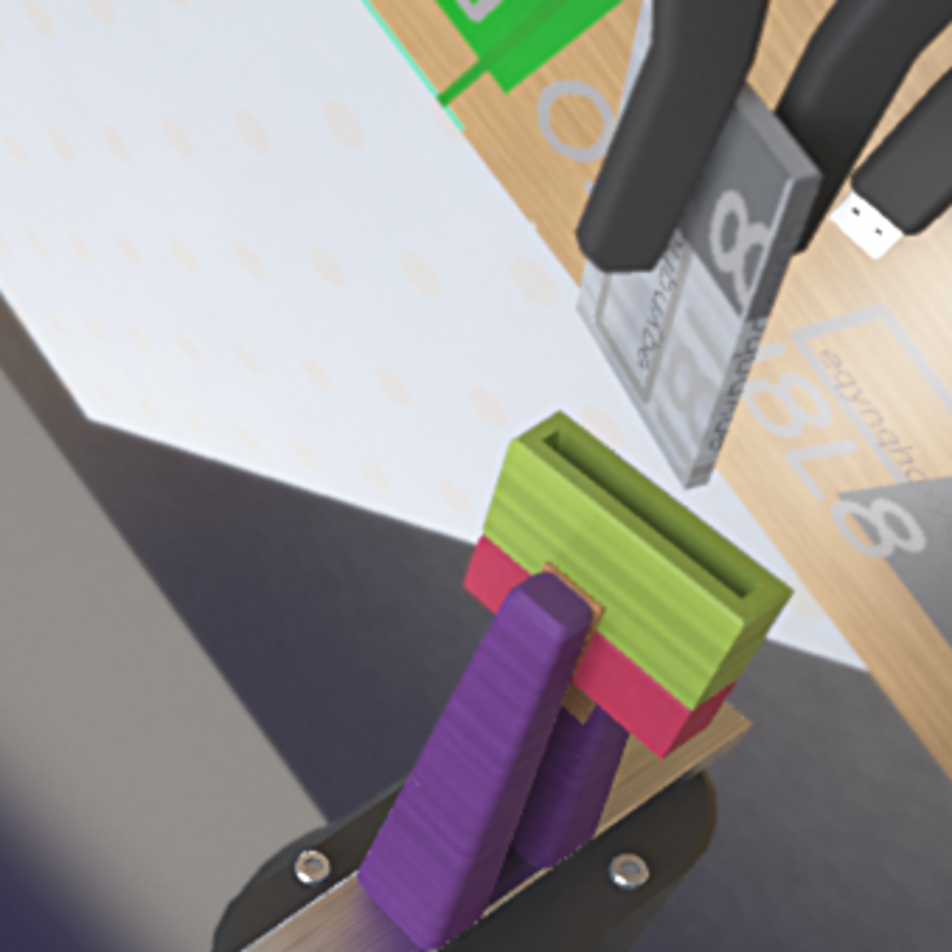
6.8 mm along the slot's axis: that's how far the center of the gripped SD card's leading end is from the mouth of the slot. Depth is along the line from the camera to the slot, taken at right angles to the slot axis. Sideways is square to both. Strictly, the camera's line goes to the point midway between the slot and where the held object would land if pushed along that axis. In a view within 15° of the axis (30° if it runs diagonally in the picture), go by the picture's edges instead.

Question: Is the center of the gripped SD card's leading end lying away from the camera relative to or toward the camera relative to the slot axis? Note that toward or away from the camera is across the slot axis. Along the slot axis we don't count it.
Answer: Away
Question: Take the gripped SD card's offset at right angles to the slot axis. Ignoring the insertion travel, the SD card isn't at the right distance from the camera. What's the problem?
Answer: It's too far from the camera.
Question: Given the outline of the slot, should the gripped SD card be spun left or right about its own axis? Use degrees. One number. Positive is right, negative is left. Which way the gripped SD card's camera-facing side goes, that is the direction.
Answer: 23
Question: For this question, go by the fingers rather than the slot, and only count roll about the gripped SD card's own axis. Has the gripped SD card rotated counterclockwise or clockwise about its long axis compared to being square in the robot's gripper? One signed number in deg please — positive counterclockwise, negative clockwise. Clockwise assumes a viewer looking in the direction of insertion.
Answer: 11
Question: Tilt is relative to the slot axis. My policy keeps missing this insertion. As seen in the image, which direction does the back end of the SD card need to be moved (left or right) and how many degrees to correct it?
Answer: Right, 5 degrees
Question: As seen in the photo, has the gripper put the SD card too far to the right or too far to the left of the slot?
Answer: It has put it too far to the left.
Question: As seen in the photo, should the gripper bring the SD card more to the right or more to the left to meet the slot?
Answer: It should bring it more to the right.
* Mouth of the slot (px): (647, 509)
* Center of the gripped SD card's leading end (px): (638, 394)
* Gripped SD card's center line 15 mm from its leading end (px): (675, 263)
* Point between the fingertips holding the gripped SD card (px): (680, 259)
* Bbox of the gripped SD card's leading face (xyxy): [575, 305, 707, 492]
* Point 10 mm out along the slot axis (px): (682, 433)
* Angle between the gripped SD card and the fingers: 9°
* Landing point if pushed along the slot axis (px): (616, 446)
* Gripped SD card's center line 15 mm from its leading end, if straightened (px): (692, 261)
